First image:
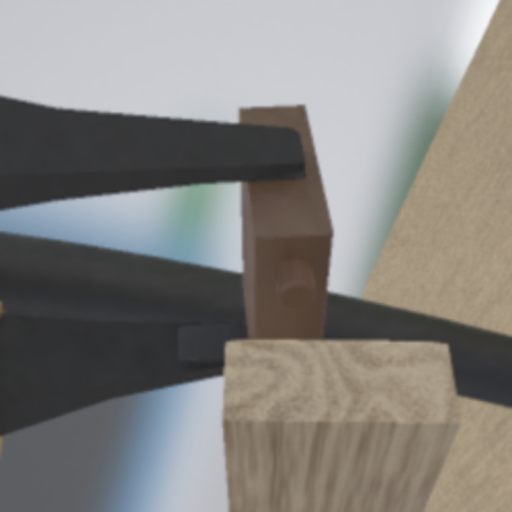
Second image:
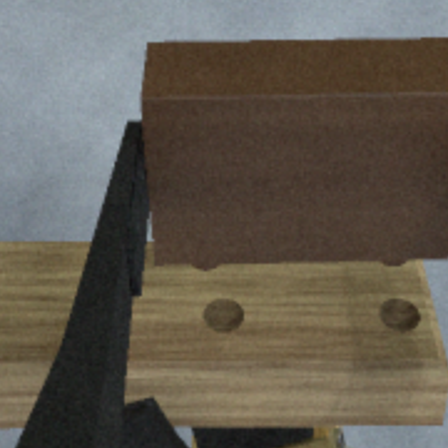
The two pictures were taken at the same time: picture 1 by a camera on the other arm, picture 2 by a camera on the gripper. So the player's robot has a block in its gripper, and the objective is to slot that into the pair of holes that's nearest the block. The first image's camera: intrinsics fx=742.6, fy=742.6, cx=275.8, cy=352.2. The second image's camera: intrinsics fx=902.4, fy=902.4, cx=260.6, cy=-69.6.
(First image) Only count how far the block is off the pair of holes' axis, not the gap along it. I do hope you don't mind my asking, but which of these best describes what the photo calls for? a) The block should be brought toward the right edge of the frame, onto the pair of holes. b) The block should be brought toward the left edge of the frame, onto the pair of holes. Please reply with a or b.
a

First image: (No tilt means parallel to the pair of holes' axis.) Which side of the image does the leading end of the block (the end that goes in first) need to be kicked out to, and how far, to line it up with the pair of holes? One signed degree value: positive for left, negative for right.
6°

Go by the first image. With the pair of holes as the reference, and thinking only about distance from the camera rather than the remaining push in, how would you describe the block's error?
Further from the camera than the target
